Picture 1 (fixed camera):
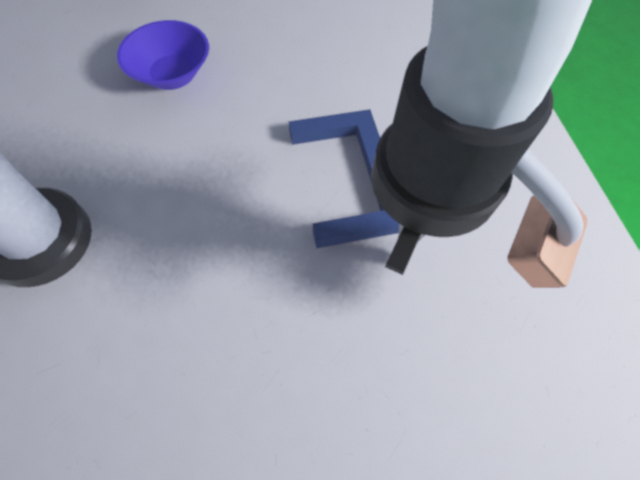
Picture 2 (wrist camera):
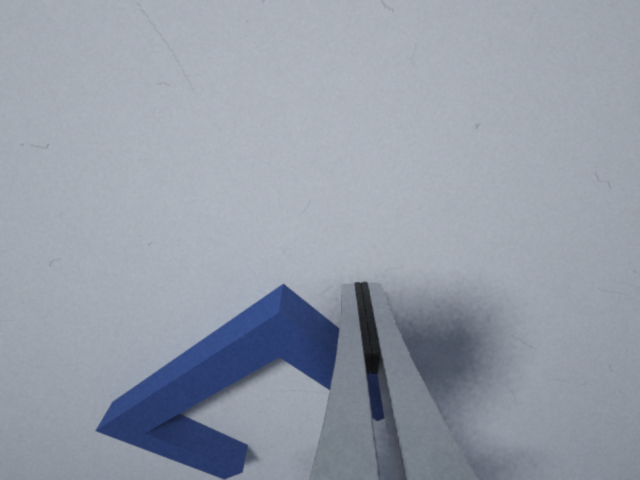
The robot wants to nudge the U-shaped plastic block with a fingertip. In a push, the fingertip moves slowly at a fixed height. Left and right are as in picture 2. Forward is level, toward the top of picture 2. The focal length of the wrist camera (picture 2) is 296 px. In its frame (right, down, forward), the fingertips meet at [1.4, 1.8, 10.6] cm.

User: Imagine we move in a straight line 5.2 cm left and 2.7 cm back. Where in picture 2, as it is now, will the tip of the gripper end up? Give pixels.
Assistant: [229, 338]

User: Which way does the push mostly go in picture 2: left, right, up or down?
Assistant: left

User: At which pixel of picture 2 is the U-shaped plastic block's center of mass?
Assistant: [227, 395]

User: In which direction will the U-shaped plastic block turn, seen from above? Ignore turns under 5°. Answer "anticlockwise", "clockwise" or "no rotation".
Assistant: anticlockwise

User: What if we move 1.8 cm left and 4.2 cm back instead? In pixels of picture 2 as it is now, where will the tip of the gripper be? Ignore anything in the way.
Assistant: [312, 361]
